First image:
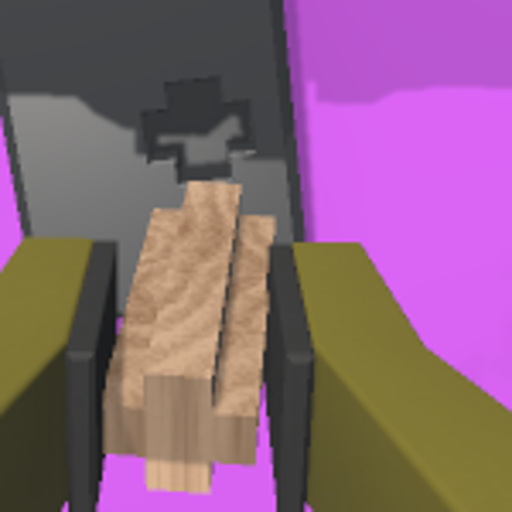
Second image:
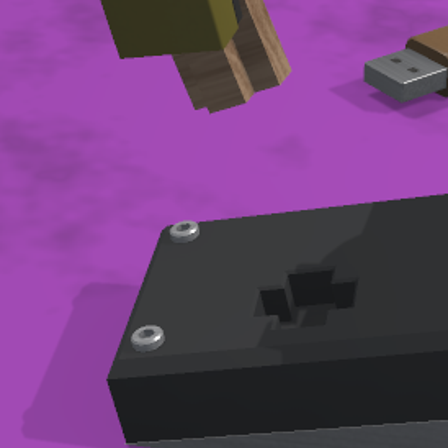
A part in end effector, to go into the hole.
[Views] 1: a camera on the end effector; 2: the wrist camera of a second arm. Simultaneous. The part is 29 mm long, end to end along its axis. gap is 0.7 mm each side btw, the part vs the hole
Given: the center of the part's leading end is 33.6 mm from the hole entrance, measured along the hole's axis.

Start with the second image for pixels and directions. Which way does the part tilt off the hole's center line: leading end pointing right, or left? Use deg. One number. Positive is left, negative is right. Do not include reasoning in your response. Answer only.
-9
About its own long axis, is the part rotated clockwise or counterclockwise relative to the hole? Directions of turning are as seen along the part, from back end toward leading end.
clockwise
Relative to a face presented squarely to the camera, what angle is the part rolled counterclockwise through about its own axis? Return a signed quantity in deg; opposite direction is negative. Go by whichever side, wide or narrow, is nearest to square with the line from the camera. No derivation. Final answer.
-25
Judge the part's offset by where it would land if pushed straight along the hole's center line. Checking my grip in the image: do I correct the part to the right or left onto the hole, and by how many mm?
Right, 1.5 mm
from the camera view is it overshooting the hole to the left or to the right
to the left
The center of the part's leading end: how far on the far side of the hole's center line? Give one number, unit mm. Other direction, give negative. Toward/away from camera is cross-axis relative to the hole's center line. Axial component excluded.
-1.3
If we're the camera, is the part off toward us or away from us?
toward us
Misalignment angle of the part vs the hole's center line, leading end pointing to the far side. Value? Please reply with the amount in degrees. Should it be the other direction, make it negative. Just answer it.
-10
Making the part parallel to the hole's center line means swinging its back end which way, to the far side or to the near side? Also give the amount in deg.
10° to the near side
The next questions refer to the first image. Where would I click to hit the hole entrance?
(198, 133)
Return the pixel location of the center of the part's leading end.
(214, 234)
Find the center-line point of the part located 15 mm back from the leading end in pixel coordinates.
(197, 326)
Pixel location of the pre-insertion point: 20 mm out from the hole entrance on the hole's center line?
(198, 182)
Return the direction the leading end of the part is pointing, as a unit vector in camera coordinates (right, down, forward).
[0.08, -0.48, 0.87]
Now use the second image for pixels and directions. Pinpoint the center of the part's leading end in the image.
(243, 90)
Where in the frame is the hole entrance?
(304, 296)
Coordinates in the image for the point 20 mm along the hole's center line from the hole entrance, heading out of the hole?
(274, 173)
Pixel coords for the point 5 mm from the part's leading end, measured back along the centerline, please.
(228, 56)
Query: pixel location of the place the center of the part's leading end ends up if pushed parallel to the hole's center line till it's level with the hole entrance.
(295, 304)
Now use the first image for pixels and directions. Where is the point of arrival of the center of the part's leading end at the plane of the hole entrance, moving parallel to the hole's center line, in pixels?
(211, 139)
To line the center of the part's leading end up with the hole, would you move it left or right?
left
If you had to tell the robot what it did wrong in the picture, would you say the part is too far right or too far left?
I'd say it's too far right.
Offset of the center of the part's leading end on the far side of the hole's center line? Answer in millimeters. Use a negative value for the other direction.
+0.9
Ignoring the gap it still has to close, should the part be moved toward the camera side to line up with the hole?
Yes
